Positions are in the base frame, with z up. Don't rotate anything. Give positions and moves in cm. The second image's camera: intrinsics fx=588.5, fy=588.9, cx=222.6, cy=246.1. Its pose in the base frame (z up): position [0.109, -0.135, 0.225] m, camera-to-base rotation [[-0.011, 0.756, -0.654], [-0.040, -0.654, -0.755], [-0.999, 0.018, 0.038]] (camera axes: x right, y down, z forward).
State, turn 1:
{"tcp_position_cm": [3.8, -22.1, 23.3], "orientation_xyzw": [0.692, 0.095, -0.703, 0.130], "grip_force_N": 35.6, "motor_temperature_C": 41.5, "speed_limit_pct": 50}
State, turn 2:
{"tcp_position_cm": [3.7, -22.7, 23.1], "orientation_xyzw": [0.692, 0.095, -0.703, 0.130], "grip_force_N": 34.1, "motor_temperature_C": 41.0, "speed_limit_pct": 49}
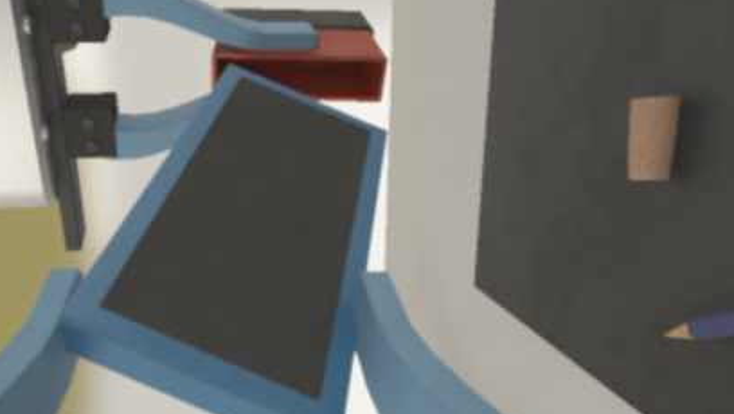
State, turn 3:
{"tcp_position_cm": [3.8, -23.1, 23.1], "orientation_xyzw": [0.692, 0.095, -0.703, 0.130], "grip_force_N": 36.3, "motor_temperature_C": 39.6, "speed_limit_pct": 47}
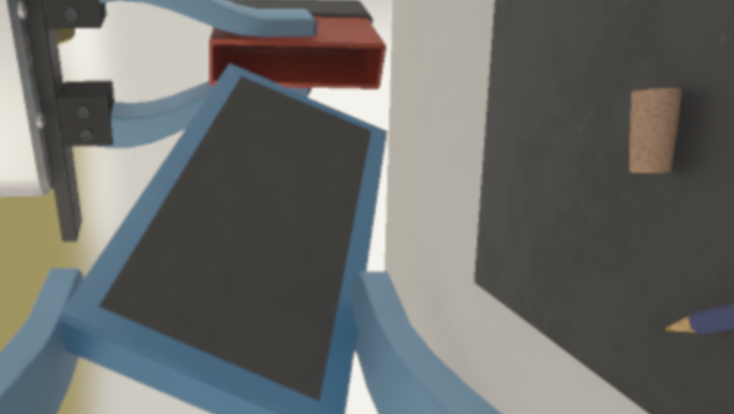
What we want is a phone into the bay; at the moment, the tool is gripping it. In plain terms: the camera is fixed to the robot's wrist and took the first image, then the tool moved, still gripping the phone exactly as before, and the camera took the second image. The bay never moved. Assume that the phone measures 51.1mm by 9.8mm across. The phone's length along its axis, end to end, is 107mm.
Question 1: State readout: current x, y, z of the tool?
[3.8, -23.1, 23.1]
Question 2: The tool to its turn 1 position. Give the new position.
[3.8, -22.1, 23.3]
